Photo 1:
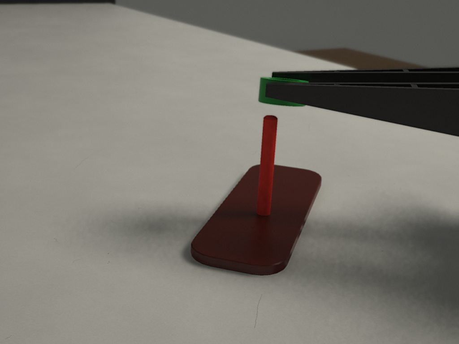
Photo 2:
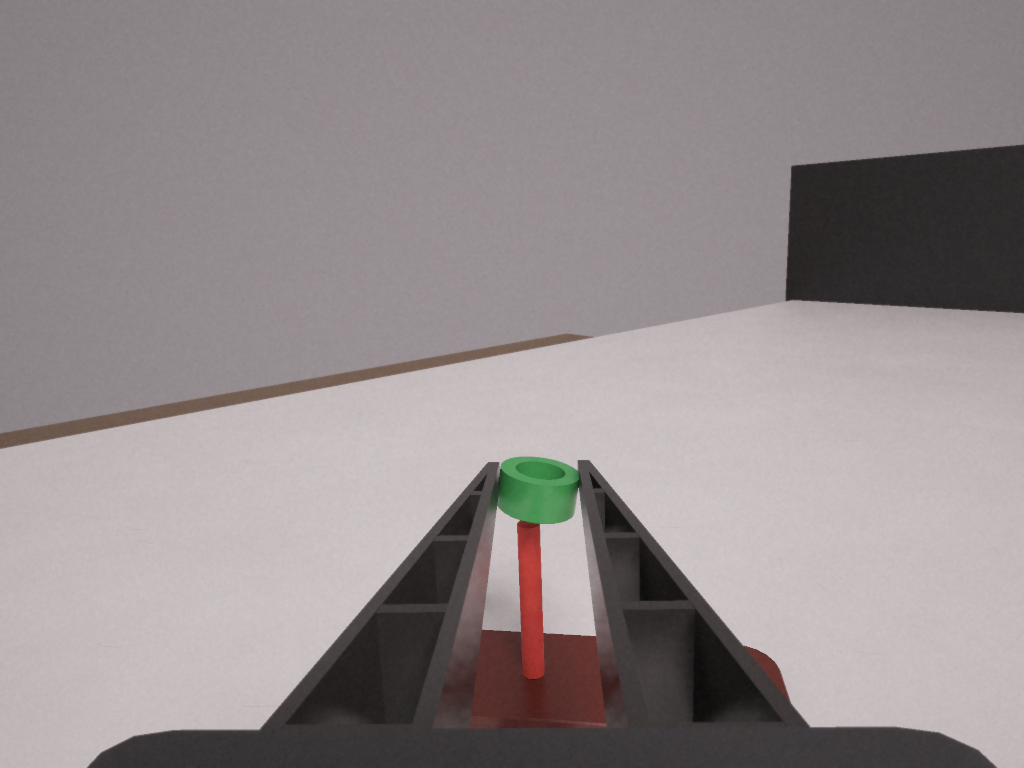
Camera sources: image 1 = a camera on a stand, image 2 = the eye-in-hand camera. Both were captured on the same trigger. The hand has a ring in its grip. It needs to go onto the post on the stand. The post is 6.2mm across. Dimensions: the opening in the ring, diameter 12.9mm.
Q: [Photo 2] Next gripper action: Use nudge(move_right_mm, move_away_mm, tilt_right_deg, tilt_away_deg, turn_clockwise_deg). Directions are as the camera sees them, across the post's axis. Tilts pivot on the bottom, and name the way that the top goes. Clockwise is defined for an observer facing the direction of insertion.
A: nudge(-1.9, 4.2, -9, 1, 0)
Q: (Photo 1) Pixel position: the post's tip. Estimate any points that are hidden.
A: (270, 116)
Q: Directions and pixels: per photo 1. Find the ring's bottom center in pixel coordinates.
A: (281, 103)
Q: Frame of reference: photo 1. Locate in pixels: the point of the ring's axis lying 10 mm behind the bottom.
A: (284, 80)
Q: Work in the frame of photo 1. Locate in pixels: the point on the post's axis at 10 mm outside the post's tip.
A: (272, 93)
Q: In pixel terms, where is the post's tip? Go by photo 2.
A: (528, 521)
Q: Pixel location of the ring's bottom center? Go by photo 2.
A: (535, 507)
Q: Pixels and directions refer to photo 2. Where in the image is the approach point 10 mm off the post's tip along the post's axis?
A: (527, 485)
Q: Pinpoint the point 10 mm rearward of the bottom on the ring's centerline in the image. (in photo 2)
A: (540, 471)
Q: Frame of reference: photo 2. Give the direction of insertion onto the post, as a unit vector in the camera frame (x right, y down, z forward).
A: [0.04, 0.98, 0.22]
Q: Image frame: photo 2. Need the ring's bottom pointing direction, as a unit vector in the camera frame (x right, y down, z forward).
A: [-0.12, 0.97, 0.23]
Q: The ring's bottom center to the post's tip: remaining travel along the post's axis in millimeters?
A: 5.5 mm
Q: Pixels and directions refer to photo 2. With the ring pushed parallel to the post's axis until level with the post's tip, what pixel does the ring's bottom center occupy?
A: (535, 527)
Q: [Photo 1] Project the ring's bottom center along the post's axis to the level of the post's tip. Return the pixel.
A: (280, 116)
